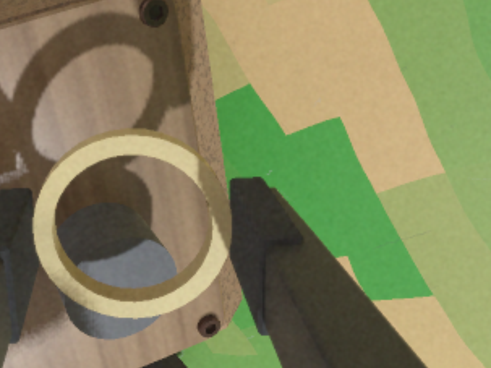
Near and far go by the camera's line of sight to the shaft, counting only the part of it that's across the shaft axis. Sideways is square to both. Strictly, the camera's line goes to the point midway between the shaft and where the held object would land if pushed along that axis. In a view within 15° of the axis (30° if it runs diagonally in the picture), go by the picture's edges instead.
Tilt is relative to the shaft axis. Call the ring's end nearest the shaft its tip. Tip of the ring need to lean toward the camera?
Yes
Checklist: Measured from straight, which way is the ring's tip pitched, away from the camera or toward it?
The tip is pitched 14.4° away from the camera.
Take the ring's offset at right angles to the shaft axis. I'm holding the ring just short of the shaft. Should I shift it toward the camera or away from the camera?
I should shift it away from the camera.
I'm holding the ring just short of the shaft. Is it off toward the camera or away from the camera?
It's off toward the camera.
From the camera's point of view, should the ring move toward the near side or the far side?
Toward the far side.
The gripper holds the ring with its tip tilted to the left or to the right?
The tip is tilted to the right.
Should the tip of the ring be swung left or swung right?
It should be swung left.
